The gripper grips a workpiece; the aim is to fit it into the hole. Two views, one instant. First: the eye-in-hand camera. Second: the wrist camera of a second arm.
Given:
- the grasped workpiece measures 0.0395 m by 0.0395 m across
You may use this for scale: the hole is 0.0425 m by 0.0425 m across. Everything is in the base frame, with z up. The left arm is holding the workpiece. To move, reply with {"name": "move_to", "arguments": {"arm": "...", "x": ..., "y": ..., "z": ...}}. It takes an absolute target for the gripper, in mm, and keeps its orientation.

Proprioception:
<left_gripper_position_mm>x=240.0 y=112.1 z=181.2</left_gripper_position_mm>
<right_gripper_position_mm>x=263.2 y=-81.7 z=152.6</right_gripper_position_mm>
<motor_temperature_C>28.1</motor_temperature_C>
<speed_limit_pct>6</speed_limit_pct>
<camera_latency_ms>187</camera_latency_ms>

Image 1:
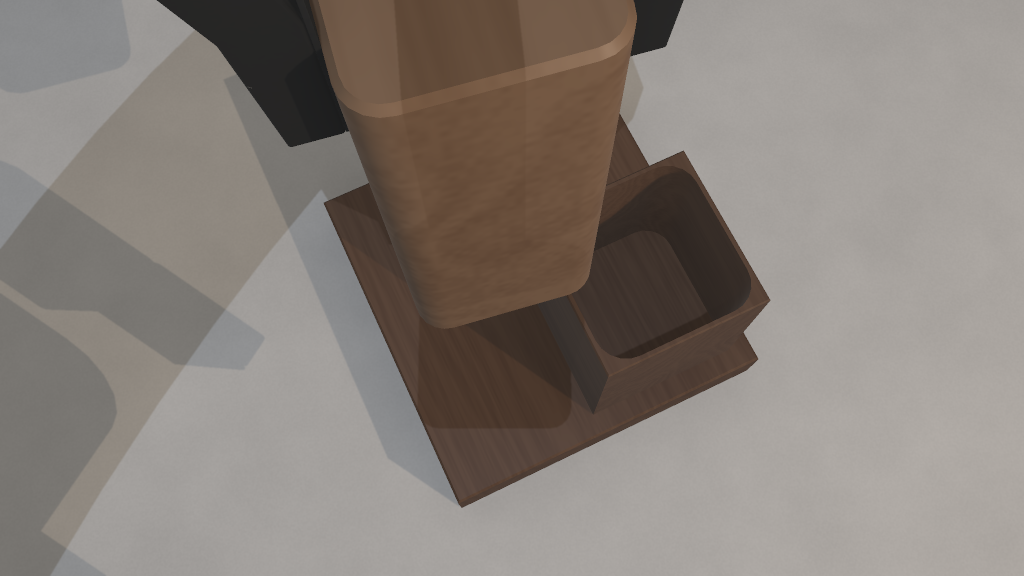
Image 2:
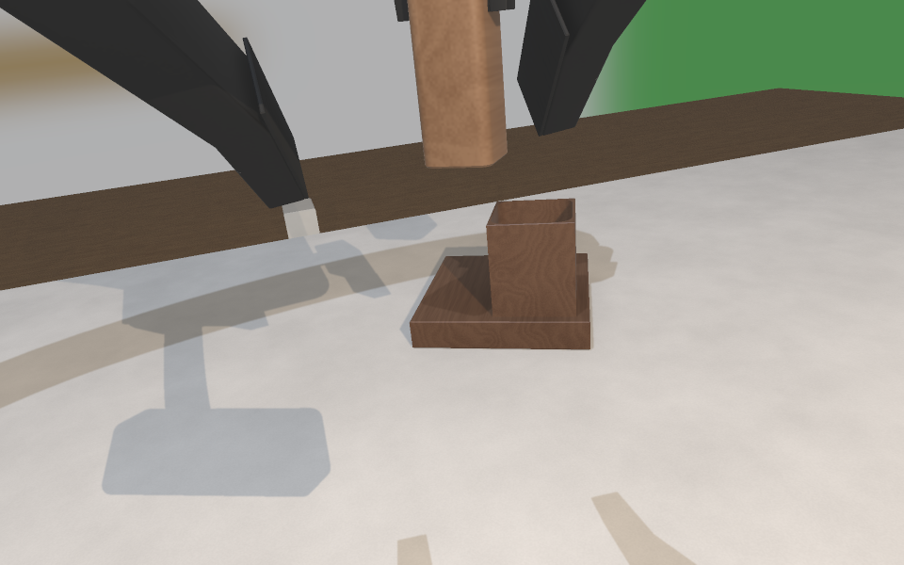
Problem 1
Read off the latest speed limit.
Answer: 6%
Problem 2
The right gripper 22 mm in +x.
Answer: {"name": "move_to", "arguments": {"arm": "right", "x": 285.2, "y": -81.7, "z": 152.6}}
